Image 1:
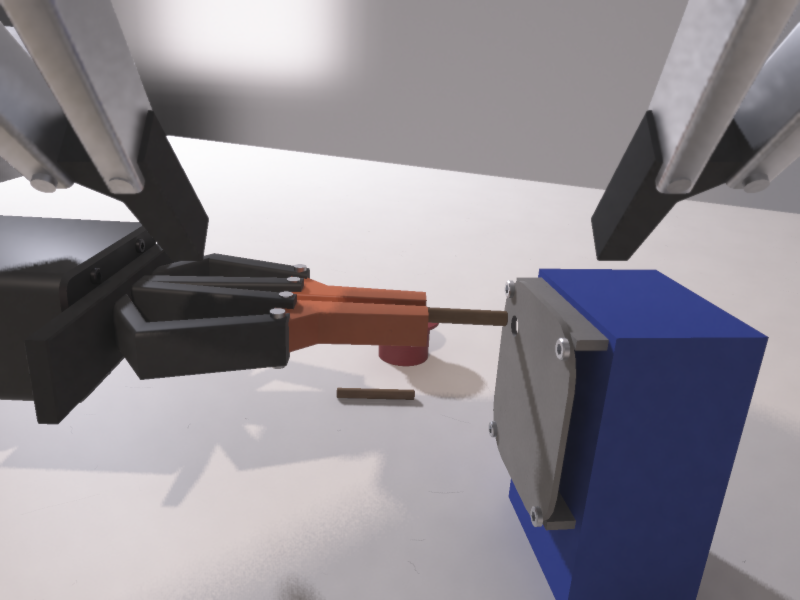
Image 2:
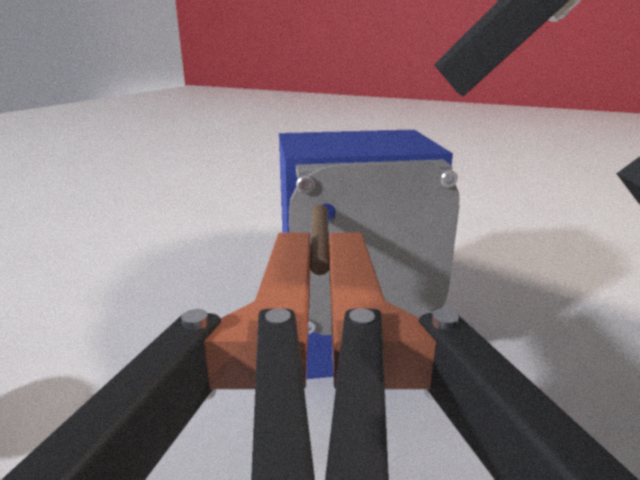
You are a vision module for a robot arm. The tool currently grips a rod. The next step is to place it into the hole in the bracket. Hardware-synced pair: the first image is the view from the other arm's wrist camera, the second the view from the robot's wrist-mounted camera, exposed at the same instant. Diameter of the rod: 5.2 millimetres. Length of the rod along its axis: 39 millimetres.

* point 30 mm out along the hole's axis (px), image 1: (425,326)
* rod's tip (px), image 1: (506,318)
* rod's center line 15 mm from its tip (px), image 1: (462,316)
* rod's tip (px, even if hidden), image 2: (320,211)
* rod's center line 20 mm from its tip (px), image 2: (320,236)
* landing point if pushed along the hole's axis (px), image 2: (319,209)
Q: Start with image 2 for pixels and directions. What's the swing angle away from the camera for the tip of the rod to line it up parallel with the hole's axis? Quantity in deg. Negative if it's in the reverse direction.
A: -3
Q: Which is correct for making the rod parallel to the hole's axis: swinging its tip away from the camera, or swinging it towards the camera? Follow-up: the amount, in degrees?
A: 3° towards
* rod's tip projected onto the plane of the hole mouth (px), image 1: (512,318)
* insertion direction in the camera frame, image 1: [0.99, 0.00, 0.14]
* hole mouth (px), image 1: (514,325)
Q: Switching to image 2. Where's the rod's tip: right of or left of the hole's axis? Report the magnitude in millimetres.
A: 1.7 mm left
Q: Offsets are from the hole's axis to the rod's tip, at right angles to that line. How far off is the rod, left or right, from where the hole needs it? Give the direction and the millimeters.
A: 1.7 mm left
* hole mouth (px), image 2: (326,213)
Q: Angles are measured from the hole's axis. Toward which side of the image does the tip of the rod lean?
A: Right
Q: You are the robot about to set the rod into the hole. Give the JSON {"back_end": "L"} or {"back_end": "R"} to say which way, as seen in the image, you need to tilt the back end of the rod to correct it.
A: {"back_end": "R"}
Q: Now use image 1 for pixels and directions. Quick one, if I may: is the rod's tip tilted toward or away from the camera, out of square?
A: Toward
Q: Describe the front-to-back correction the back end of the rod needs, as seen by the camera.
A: Leaning toward the camera
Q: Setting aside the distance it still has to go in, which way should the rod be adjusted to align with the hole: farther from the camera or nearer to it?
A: Nearer
